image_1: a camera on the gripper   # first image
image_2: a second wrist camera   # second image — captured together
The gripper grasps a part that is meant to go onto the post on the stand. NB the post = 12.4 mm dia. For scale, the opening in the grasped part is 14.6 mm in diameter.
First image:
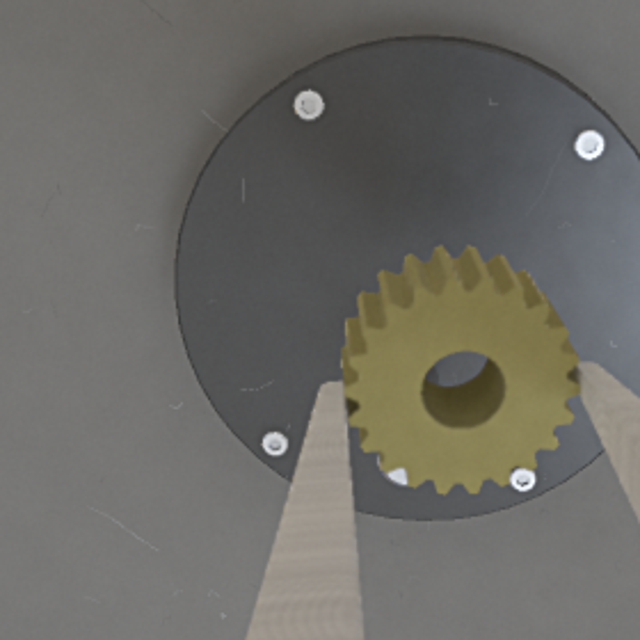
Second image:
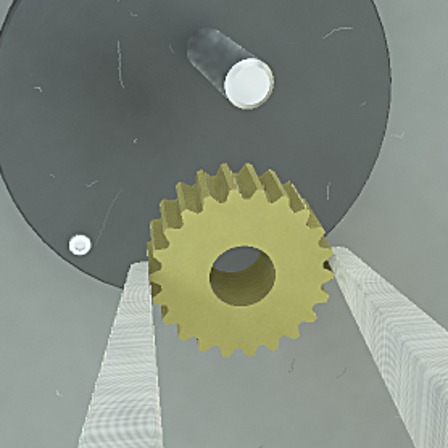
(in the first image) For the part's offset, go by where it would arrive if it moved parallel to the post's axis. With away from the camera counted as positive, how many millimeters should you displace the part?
34 mm
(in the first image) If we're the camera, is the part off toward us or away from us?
toward us
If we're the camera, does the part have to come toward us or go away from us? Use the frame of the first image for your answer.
away from us
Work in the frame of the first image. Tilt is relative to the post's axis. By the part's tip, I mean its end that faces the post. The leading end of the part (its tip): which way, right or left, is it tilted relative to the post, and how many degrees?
Left, 7°
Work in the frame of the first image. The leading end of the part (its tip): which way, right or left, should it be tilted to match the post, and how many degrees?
Right, 7°
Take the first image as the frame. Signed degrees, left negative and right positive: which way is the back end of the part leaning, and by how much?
+7°
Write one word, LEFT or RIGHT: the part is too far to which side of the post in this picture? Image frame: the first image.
RIGHT
